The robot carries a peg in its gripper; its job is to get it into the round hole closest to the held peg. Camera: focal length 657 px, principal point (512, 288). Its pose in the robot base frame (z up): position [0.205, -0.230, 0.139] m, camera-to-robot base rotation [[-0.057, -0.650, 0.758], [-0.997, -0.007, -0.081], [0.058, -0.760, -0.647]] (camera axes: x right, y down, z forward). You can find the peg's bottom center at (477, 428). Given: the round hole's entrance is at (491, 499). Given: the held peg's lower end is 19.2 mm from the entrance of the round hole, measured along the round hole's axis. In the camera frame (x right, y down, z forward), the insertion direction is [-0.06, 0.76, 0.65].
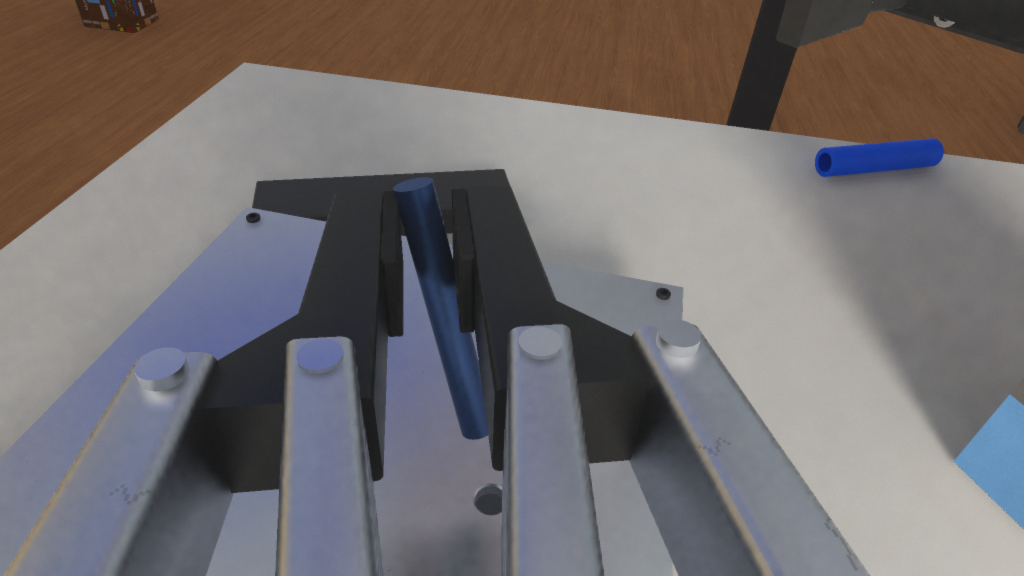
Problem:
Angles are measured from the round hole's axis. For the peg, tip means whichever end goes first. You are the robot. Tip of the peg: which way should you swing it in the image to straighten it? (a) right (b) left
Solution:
b

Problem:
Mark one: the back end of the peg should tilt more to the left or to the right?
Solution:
right

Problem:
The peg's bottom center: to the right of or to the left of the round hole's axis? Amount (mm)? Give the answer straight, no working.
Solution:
3.2 mm left

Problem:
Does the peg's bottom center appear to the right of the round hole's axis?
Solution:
No

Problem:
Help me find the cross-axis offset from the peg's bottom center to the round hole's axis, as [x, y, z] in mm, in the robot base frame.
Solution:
[-2.4, -3.0, 0.0]

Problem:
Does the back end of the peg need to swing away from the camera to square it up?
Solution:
No

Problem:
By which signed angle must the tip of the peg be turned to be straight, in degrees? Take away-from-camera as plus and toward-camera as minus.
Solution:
+14°

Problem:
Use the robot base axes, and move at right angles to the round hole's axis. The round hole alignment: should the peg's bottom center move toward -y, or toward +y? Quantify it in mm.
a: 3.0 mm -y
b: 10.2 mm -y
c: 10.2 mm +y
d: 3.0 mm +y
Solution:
a

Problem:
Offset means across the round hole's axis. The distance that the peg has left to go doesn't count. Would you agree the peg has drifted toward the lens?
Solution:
No

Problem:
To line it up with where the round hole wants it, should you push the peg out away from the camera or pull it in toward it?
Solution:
Pull in

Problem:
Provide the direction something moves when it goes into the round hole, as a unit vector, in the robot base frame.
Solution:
[0.00, 0.00, -1.00]
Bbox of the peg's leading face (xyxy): [461, 417, 494, 439]
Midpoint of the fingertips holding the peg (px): (426, 226)
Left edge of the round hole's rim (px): (475, 498)
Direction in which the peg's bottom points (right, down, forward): [0.19, 0.88, 0.44]
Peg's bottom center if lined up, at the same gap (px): (495, 439)
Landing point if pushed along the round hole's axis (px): (475, 488)
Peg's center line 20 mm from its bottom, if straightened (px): (480, 350)
